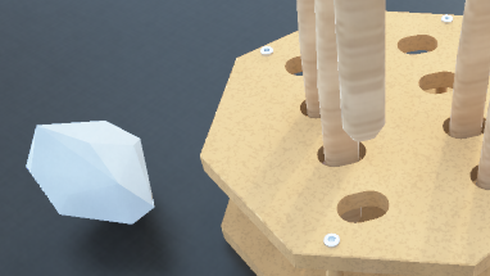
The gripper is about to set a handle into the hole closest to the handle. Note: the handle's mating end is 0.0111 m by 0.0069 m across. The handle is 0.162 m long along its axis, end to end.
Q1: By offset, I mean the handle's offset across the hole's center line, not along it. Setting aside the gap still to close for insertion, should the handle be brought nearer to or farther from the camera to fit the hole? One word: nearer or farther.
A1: farther
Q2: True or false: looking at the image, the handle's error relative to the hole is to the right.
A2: True
